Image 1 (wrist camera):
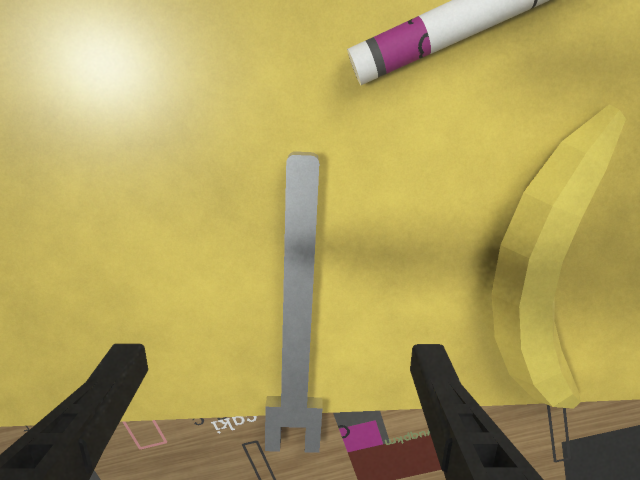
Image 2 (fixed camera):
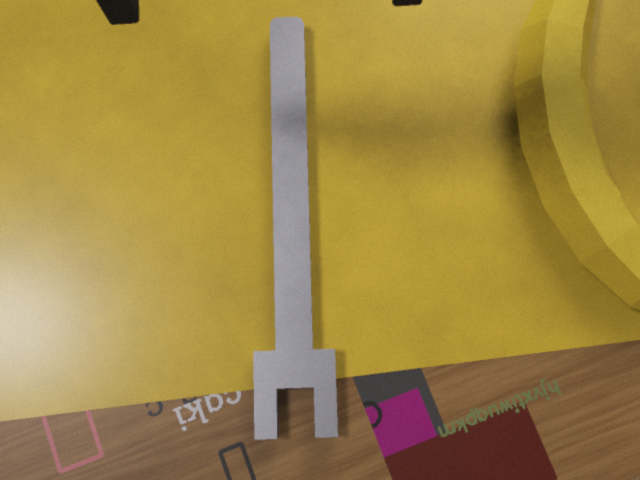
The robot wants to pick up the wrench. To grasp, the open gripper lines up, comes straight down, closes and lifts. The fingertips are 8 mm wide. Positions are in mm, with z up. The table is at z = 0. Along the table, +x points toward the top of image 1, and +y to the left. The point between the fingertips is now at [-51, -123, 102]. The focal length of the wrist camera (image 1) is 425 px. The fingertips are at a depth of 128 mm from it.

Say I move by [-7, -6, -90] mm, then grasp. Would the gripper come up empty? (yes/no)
yes
